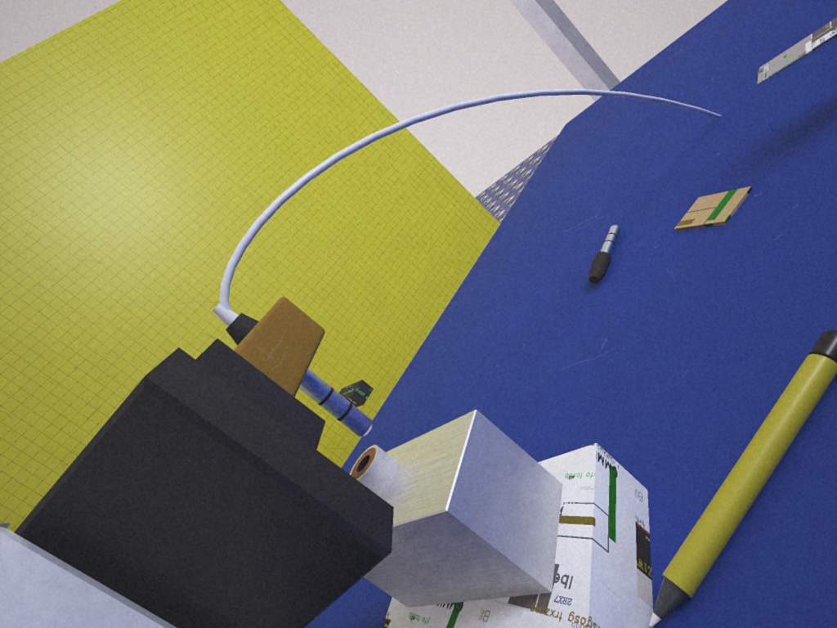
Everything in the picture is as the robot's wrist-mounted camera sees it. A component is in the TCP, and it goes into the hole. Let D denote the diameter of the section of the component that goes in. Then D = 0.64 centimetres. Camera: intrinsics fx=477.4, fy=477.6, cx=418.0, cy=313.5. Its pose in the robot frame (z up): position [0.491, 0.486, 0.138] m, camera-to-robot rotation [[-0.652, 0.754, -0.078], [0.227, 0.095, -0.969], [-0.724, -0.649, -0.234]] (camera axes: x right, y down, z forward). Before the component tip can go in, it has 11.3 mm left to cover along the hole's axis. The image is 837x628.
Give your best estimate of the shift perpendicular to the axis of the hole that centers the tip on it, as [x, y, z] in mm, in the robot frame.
[12.2, -14.5, 0.0]

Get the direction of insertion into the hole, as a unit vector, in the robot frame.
[0.00, 0.00, -1.00]

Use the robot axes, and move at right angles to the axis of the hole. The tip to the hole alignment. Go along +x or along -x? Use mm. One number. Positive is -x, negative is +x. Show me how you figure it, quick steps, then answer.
Move down in the image ≈ 8.9 mm, along [0.98, 0.21, 0.00]
Move farther from the camera ≈ 16.7 mm, along [0.21, -0.98, 0.00]
x: 8.9 × 0.98 + 16.7 × 0.21 = 12.2 mm
Answer: -12.2

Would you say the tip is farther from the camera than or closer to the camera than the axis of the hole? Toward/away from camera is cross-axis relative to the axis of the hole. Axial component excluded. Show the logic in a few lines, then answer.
Tip at (367, 430), hole at (363, 463)
Gap along the axis ≈ 11.3 mm
Pushed straight in, it lands at (394, 451)
Its miss has a component of 18.1 px closer to the camera
Scale that way ≈ 1.08 px/mm
Offset = 18.1 / 1.08 = 16.8 mm
Answer: Closer

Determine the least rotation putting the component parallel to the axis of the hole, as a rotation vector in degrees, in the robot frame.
[0, 1, 0]

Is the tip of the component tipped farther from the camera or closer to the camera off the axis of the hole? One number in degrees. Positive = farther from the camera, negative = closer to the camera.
0
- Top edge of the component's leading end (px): (372, 424)
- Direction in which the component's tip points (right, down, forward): [0.71, 0.66, 0.24]
